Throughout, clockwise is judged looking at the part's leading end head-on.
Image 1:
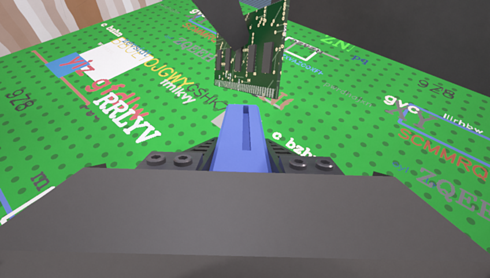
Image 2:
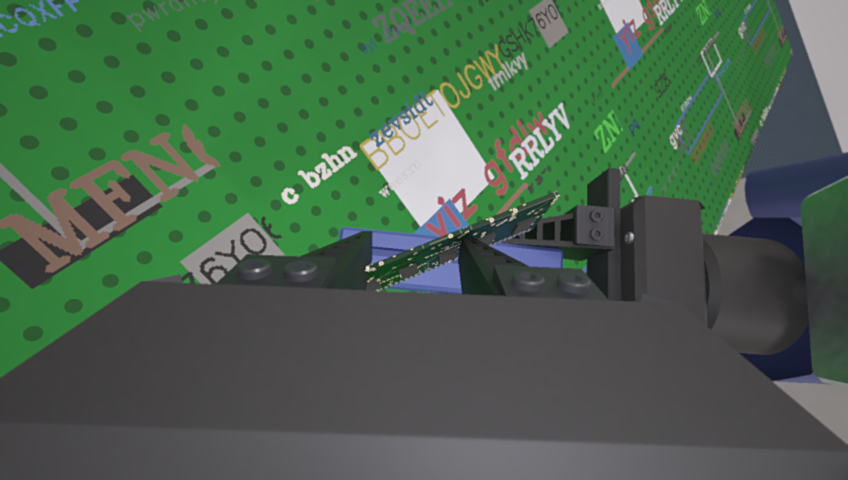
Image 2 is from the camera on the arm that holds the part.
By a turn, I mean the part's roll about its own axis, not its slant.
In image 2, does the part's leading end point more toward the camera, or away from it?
away

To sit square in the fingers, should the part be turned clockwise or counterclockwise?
counterclockwise
